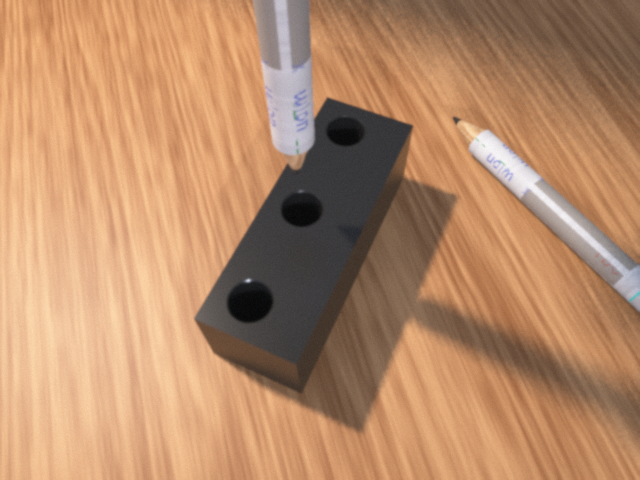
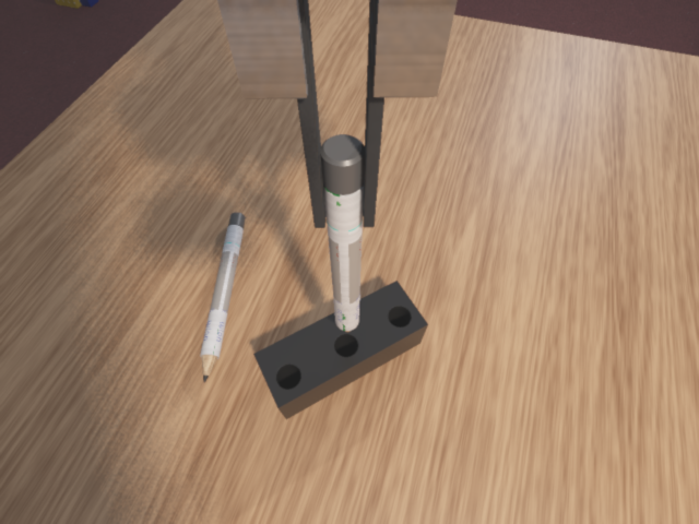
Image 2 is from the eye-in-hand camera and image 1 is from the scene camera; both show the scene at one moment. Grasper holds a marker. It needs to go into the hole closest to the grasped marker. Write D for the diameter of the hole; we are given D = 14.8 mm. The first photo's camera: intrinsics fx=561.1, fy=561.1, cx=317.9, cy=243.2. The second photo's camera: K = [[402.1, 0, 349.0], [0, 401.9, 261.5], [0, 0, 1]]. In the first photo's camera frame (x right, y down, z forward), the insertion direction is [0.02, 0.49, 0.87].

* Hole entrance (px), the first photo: [302, 208]
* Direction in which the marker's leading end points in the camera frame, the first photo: [0.02, 0.49, 0.87]
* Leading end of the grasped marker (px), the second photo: [347, 331]
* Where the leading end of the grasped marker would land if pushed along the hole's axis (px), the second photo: [347, 344]
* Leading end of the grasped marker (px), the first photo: [296, 172]
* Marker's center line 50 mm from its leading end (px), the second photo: [346, 292]
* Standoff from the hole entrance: 22.3 mm

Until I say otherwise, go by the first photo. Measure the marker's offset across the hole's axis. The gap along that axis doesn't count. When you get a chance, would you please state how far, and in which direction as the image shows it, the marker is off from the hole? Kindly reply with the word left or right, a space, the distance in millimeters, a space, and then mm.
left 0.8 mm
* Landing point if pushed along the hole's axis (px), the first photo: [299, 210]
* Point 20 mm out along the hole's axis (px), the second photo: [345, 333]
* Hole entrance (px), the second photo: [346, 345]

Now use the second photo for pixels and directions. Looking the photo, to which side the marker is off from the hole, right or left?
Right

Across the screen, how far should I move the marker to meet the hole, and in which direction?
1.0 mm to the left
